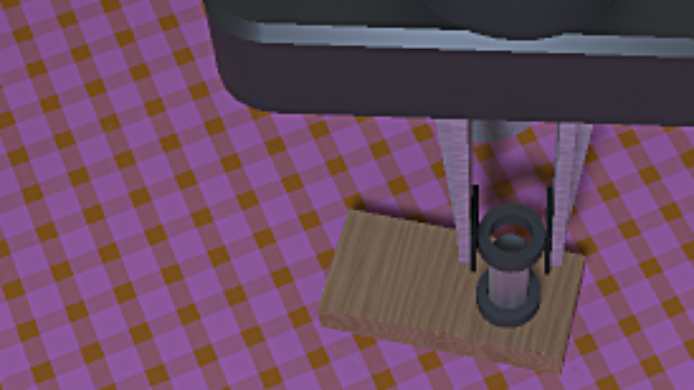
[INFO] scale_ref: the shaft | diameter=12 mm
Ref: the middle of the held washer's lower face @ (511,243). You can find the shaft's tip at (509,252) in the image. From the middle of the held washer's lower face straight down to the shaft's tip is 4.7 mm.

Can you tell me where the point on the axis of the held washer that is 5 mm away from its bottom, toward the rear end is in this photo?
(511,234)
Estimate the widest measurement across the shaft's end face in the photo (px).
41 px
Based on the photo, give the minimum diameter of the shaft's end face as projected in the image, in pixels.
36 px
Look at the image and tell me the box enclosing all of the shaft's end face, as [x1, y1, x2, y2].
[489, 234, 530, 270]
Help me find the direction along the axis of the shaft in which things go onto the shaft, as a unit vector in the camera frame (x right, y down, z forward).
[-0.06, 0.56, 0.83]
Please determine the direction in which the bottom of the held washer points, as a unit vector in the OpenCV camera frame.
[-0.06, 0.56, 0.83]
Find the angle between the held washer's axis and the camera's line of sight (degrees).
28°
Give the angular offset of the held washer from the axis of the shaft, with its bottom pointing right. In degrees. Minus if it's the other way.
0
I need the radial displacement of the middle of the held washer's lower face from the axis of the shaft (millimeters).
0.7 mm
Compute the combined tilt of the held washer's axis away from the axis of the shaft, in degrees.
0°
